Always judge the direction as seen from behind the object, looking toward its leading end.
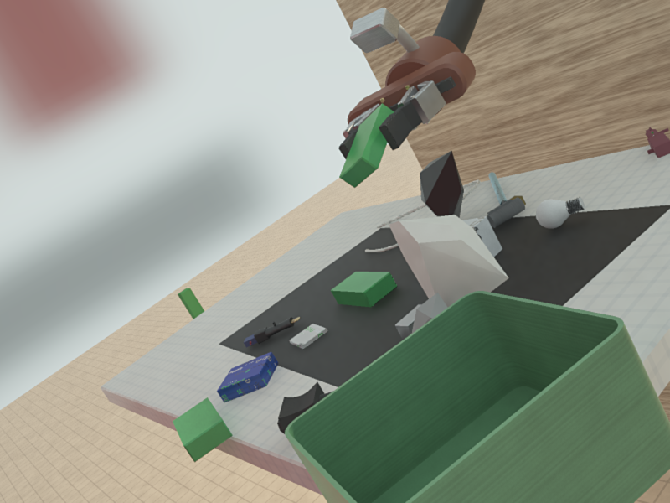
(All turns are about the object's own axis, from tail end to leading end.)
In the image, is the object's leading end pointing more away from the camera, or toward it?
toward

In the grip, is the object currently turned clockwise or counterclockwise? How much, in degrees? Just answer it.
clockwise, 16°
